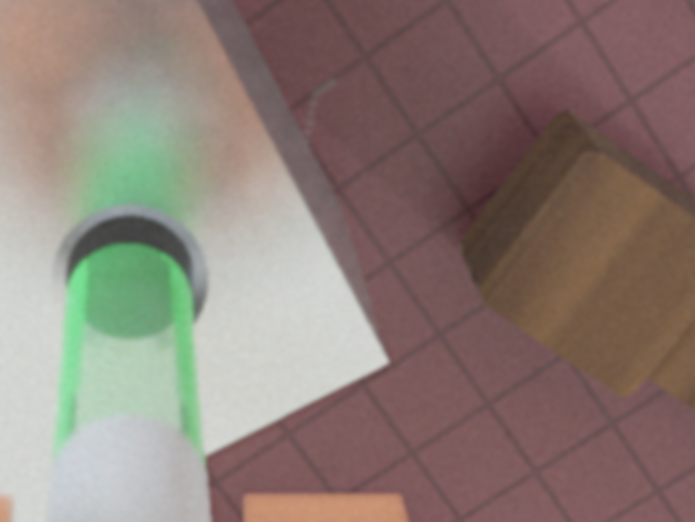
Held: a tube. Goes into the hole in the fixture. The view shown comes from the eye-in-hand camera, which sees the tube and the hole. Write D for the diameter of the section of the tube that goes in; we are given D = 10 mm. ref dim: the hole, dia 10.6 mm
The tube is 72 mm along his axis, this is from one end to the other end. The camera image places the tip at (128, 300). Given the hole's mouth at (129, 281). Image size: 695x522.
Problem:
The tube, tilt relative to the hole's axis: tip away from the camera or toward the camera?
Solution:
toward
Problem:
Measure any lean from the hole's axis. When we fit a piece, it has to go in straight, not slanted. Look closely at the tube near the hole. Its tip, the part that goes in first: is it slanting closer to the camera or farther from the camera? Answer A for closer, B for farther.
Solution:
A
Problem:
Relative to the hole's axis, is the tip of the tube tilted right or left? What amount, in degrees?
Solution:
1 degree left
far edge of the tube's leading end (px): (126, 353)
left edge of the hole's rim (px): (64, 279)
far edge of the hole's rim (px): (127, 344)
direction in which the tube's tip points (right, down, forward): [0.00, -0.44, 0.90]
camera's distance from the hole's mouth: 17.5 cm
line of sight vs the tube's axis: 20 degrees
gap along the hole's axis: 5.1 mm
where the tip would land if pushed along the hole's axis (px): (129, 281)
